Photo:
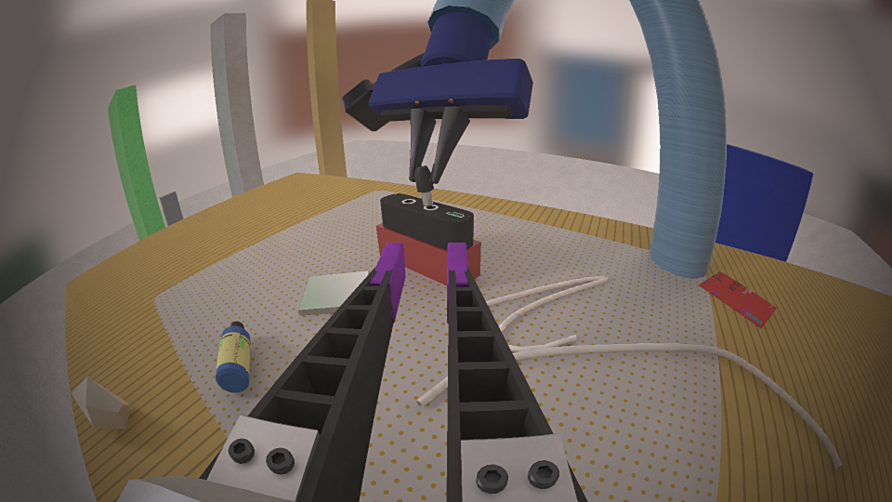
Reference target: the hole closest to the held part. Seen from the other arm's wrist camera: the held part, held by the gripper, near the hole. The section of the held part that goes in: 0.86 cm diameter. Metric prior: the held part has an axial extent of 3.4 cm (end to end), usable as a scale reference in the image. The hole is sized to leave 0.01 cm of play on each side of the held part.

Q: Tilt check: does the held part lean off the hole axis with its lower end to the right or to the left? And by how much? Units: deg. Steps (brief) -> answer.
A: Lower end at [428, 205]
30 mm back along its center line: [422, 171]
If it were straight, that would be at [426, 171]
The difference has a component of 4.5 px to the left
At about 1.2 px/mm, that's 4.5 / 1.2 = 3.8 mm
Its tail end leans asin(3.8 / 30) = 7° that way, so its lower end points to the right
So: Right, 7°
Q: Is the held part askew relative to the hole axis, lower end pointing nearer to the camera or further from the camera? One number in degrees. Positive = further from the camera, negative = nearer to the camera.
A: -3
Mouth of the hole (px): [430, 207]
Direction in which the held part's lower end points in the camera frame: [0.15, 0.90, 0.42]
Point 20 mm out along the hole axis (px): [430, 185]
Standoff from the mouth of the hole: 3.2 mm
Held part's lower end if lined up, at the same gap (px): [430, 204]
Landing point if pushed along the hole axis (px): [428, 208]
